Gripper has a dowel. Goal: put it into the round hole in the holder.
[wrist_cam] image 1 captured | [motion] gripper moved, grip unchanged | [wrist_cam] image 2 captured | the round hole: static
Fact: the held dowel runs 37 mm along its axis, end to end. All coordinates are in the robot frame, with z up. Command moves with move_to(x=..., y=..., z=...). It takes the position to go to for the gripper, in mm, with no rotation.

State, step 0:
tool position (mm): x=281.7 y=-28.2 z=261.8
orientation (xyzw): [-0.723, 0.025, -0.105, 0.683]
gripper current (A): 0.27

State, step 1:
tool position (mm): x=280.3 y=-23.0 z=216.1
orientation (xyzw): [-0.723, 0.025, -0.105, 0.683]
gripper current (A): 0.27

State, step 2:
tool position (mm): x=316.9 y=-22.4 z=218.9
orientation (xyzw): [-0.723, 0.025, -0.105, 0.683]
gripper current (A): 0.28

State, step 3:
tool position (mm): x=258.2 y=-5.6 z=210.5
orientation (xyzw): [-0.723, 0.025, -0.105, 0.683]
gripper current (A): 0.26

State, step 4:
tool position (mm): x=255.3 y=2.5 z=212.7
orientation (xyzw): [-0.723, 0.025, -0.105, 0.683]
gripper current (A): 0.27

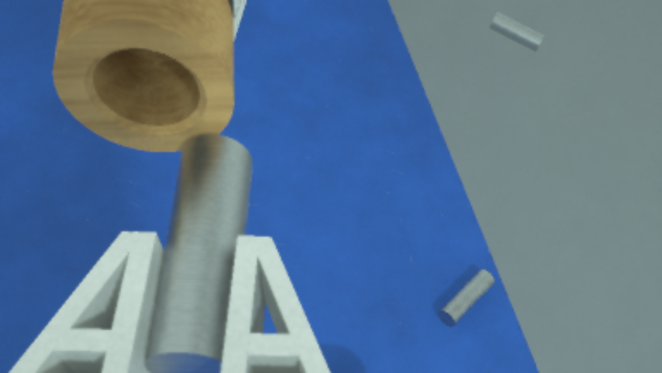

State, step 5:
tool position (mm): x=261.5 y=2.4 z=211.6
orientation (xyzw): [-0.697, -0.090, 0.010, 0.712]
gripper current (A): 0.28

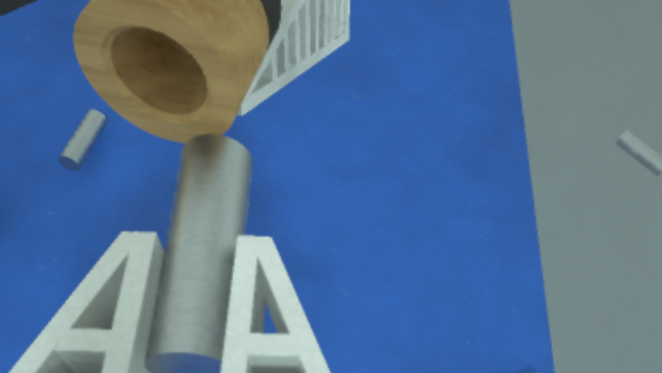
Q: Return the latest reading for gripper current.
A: 0.28 A
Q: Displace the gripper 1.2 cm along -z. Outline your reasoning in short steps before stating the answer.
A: Now at x=261.5 y=2.4 z=211.6
Move by x=0.0 y=0.0 z=-12.0
x: 261.5 + 0.0 = 261.5
y: 2.4 + 0.0 = 2.4
z: 211.6 - 12.0 = 199.6
=> move_to(x=261.5, y=2.4, z=199.6)
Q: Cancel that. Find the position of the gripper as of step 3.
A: x=258.2 y=-5.6 z=210.5
